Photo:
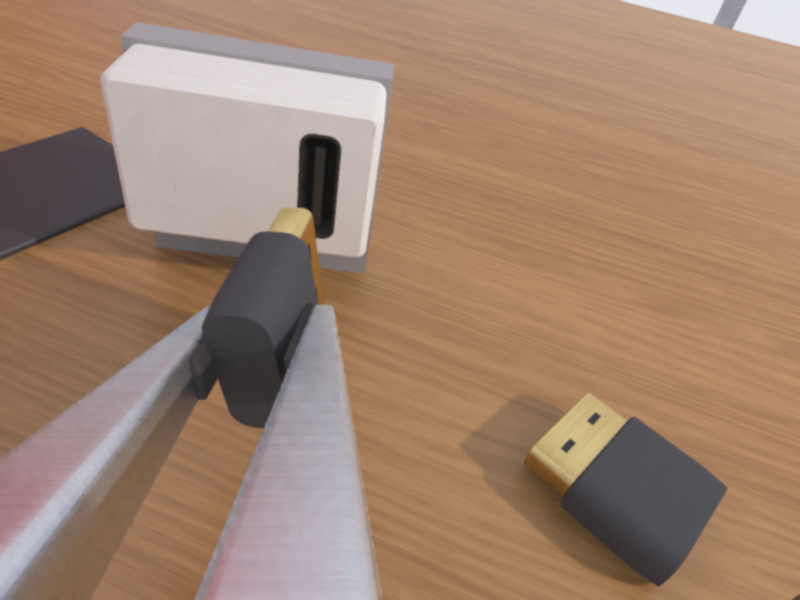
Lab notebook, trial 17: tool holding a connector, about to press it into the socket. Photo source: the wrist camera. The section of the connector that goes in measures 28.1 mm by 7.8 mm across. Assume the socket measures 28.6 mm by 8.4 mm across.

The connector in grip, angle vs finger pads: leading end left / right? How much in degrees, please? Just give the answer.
7.3° right

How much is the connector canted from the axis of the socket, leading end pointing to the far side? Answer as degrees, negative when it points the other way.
0.0

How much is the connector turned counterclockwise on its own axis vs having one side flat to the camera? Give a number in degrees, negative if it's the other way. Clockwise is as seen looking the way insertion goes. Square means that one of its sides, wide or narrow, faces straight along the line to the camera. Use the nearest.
27.1

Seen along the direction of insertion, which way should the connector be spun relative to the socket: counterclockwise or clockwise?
It should be spun clockwise.

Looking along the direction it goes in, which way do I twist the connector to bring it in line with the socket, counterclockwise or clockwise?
Twist it 10.4° clockwise.

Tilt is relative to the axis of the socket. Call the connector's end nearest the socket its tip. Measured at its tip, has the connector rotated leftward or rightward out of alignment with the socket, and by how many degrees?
Rightward, 7.5°

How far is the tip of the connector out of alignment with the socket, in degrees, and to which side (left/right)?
7.5 degrees, right

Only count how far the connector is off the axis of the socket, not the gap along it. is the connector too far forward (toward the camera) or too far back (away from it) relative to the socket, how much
too far back, 6 mm

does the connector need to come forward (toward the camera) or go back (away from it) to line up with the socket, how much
forward, 6 mm

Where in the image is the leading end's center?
(303, 259)

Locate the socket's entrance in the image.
(317, 189)

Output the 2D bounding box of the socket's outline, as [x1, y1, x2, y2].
[299, 135, 338, 237]

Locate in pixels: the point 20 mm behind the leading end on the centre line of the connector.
(276, 315)

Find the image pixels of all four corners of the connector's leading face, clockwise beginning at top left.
(277, 206), (311, 208), (325, 306), (295, 304)

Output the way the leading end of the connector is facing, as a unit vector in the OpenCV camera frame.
[0.14, -0.64, 0.76]

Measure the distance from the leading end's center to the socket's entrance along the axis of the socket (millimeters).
21

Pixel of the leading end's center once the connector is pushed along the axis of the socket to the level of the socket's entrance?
(314, 210)
